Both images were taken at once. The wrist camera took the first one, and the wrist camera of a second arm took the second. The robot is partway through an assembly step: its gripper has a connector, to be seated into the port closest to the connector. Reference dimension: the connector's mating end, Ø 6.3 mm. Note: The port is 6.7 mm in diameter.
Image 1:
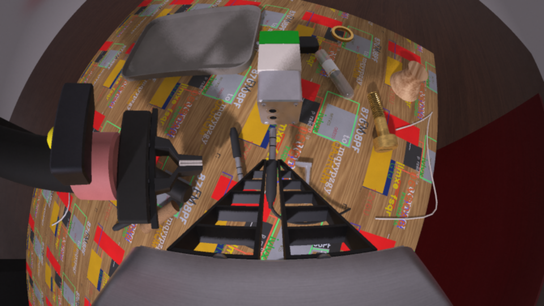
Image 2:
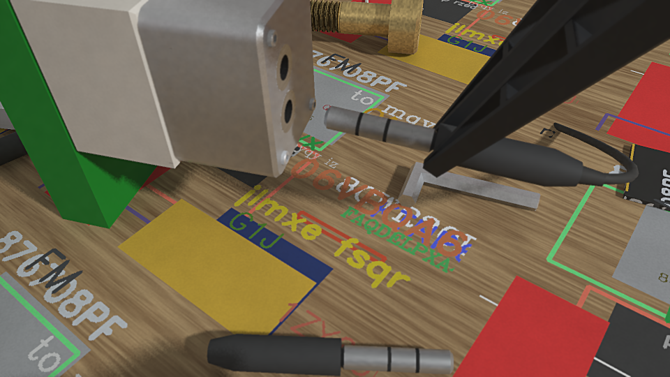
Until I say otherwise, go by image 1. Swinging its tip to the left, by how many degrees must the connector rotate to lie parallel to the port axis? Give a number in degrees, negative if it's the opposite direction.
1
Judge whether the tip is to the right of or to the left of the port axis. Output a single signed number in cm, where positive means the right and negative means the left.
0.01
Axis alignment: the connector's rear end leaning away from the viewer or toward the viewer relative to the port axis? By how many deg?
4 deg away
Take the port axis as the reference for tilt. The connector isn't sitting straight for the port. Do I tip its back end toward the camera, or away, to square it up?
Toward
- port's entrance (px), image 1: [273, 117]
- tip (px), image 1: [273, 128]
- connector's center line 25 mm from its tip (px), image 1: [272, 155]
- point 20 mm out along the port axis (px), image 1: [272, 137]
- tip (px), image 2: [326, 116]
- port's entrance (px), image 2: [288, 111]
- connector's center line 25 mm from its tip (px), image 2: [416, 137]
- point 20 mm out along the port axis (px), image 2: [358, 121]
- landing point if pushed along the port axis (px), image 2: [288, 110]
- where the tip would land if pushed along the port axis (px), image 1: [273, 117]
